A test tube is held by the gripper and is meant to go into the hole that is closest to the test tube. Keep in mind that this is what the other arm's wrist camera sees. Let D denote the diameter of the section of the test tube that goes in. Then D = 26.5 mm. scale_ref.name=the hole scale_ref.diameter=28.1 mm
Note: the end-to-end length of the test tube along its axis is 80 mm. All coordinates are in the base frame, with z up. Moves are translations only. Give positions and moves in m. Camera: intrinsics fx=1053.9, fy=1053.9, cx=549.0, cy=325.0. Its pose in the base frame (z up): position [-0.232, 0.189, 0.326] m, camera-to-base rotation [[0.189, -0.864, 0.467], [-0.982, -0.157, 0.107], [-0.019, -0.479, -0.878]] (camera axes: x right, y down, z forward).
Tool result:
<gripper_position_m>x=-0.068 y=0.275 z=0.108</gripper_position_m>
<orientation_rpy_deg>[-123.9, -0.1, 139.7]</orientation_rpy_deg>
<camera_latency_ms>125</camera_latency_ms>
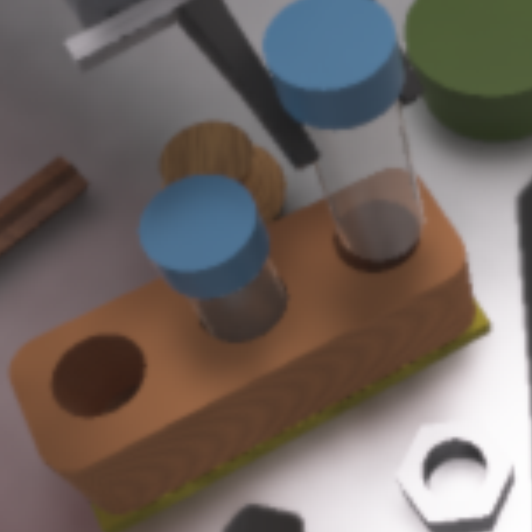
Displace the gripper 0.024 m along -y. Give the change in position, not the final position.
x=0.000 y=-0.024 z=0.000
